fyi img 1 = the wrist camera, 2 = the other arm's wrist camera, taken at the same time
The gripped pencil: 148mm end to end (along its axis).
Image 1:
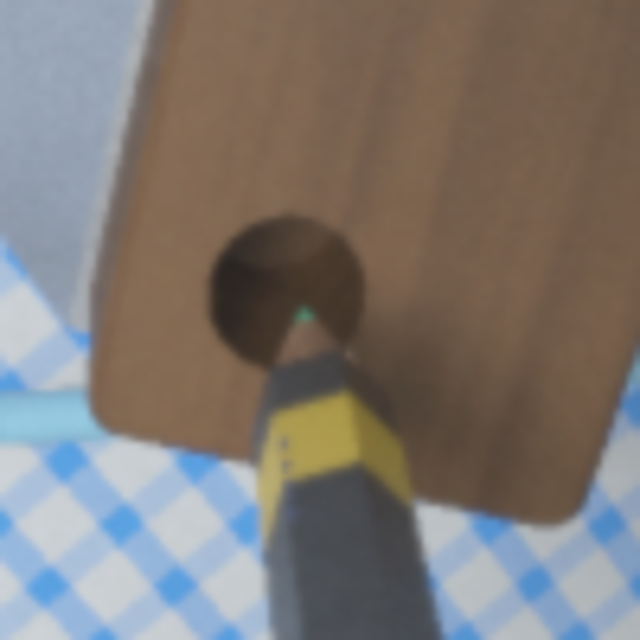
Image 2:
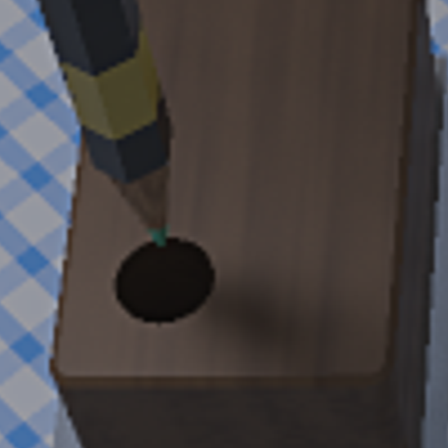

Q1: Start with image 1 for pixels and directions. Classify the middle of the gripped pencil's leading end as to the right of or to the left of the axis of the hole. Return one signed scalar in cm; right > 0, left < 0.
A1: 0.11
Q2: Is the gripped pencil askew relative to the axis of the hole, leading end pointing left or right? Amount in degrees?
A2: 0°
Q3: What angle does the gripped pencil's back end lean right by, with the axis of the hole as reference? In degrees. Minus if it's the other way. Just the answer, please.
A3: 0
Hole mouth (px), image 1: (286, 295)
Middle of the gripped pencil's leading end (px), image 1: (304, 317)
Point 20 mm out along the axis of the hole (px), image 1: (300, 389)
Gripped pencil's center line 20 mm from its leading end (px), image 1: (320, 416)
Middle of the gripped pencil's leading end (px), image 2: (162, 243)
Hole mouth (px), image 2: (164, 280)
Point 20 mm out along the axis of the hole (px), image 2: (135, 187)
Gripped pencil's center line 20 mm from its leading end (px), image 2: (132, 146)
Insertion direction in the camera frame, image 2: [0.28, 0.44, 0.85]
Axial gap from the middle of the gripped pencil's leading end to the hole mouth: 0.68 cm
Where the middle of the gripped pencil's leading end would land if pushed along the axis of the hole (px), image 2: (171, 274)
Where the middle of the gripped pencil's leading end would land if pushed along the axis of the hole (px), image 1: (299, 286)
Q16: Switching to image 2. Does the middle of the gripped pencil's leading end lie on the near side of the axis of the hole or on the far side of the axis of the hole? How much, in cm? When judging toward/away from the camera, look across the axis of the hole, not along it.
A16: 0.05 cm to the far side
